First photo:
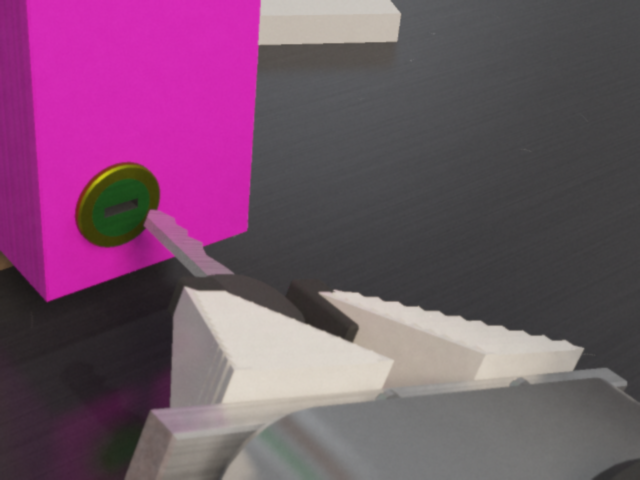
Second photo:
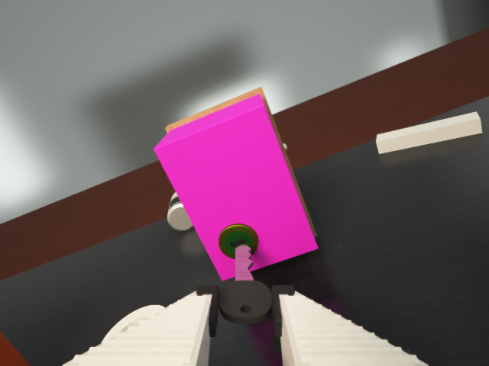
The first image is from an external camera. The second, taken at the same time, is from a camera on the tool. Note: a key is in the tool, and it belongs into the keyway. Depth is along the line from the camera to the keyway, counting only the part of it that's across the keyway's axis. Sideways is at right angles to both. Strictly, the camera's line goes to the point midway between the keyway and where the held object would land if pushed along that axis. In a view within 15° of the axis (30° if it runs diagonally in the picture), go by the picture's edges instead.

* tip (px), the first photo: (152, 214)
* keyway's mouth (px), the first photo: (121, 207)
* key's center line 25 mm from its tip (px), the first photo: (221, 280)
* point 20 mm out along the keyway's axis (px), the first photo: (172, 254)
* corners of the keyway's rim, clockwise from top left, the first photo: (104, 208), (137, 197), (138, 207), (104, 218)
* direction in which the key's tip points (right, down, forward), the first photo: [-0.62, -0.52, 0.59]
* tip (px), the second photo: (243, 246)
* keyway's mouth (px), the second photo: (238, 243)
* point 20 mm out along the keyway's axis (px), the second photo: (237, 267)
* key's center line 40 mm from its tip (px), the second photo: (245, 311)
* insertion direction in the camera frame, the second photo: [-0.01, -0.37, 0.93]
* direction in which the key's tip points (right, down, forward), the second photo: [-0.03, -0.41, 0.91]
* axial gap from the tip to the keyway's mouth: 7.2 mm
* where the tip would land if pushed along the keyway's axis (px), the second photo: (243, 238)
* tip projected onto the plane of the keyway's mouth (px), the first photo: (134, 198)
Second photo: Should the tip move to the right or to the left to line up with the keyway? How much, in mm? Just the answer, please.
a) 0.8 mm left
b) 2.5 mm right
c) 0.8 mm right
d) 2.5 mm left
d
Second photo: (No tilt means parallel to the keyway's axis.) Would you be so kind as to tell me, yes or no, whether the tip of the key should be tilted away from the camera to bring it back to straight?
Yes
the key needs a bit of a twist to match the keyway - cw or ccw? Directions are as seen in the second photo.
ccw
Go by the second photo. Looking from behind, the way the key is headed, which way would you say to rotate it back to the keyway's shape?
Counterclockwise.
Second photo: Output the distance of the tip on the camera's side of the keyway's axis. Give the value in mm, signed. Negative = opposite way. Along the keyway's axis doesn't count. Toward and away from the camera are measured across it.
+2.4
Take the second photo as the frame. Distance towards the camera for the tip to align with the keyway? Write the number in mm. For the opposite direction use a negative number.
-2.4
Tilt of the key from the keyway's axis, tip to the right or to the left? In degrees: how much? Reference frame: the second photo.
left, 1°
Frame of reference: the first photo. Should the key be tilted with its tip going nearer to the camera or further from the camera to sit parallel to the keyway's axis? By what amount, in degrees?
further, 2°
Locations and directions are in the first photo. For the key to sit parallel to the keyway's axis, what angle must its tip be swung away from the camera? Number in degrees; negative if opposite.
+2
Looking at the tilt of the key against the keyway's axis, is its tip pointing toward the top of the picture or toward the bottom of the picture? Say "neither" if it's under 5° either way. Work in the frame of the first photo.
neither
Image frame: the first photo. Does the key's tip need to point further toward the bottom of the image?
Yes
